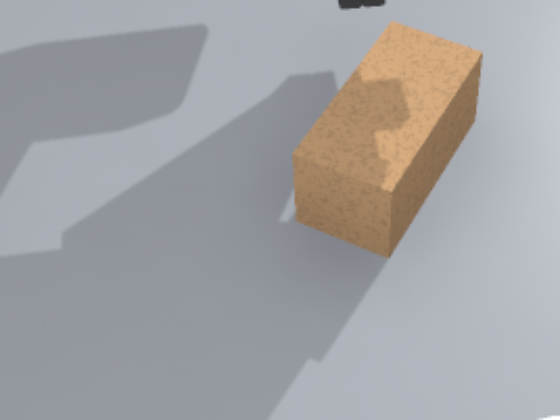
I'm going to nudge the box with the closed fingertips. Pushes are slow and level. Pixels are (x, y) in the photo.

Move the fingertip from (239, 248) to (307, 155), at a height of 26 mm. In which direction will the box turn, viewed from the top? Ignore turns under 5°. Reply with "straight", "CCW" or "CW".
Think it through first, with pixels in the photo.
In the photo, it goes mostly up.
The center of mass is at (390, 135). Projected to the push's height, it's at (390, 120).
The push's line passes left of the center of mass.
Pushing up, left of the center of mass, turns it clockwise.
Answer: CW
